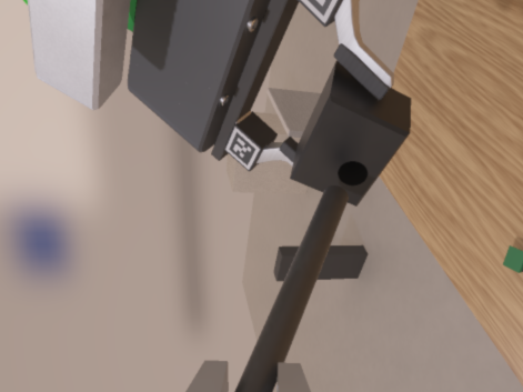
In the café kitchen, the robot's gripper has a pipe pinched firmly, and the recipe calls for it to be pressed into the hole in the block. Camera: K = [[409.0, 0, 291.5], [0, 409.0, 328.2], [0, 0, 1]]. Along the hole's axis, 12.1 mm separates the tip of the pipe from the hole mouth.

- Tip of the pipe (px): x=335, y=196
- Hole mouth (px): x=352, y=173
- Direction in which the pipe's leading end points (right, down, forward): [0.32, -0.80, 0.50]
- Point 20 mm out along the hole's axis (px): x=348, y=207
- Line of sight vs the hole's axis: 40°
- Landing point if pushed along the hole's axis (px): x=338, y=176
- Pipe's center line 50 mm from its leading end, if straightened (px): x=321, y=294

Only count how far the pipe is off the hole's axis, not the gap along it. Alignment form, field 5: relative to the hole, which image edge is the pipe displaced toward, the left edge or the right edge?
Left edge

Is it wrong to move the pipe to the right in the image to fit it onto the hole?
No

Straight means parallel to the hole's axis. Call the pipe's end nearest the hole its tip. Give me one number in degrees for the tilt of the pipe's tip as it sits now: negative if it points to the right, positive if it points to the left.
-10°

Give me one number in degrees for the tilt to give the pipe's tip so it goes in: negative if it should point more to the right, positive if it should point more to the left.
+10°

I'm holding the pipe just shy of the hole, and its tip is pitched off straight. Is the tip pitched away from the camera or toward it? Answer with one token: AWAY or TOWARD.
AWAY

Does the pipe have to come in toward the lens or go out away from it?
in

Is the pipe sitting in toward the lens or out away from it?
out
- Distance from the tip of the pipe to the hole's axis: 6.2 mm
